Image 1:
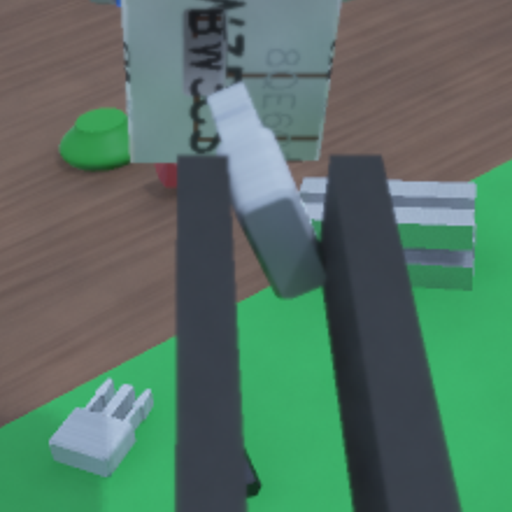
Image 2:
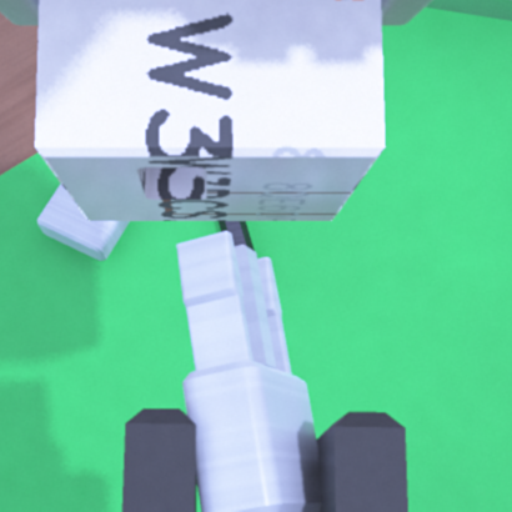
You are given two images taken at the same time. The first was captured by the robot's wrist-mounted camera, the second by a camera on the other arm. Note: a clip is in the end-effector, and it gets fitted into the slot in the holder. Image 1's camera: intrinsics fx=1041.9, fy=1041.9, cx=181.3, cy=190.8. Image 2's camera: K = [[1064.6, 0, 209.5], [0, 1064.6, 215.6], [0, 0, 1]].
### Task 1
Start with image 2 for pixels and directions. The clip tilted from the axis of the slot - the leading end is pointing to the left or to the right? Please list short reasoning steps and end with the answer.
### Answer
Leading end at (226, 252)
30 mm back along its center line: (263, 478)
If it were straight, that would be at (226, 481)
The difference has a component of 35.6 px to the right
At about 7.82 px/mm, that's 35.6 / 7.82 = 4.6 mm
Its rear end leans asin(4.6 / 30) = 9° that way, so its leading end points to the left
Answer: Left

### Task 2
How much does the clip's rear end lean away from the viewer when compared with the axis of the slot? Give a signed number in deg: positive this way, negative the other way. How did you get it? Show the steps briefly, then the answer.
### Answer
If it were straight, the clip would be seen about 83° from end-on
It's seen about 74° from end-on
Its rear end leans 83 - 74 = 9° toward the viewer, so its leading end points away from the viewer
Answer: -9

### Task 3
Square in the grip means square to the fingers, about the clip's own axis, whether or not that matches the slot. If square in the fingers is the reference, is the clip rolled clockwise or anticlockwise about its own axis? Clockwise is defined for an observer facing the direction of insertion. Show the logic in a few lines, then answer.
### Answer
Across its leading end, its midline runs from (201, 258) to (250, 245)
Square in the fingers, that would run from (199, 256) to (252, 248)
So it's rolled about 22° anticlockwise
Answer: Anticlockwise

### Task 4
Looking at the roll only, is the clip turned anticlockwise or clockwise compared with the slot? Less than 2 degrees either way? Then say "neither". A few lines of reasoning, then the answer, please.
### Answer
Across its leading end, its midline runs from (201, 258) to (250, 245)
Matched to the slot, that would run from (199, 256) to (252, 248)
So it's rolled about 21° anticlockwise
Answer: Anticlockwise

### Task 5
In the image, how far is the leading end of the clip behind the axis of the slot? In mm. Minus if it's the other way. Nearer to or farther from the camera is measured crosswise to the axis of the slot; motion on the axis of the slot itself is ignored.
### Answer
11.2
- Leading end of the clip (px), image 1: (240, 125)
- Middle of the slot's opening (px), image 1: (204, 53)
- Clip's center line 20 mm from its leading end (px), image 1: (265, 192)
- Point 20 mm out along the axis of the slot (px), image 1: (208, 131)
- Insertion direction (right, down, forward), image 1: [-0.02, -0.74, 0.67]
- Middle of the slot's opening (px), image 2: (174, 184)
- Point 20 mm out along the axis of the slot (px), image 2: (173, 345)
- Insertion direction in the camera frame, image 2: [0.00, -0.99, 0.16]
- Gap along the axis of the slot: 7.0 mm
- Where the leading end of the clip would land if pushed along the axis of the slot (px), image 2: (225, 200)
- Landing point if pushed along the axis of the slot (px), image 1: (238, 99)
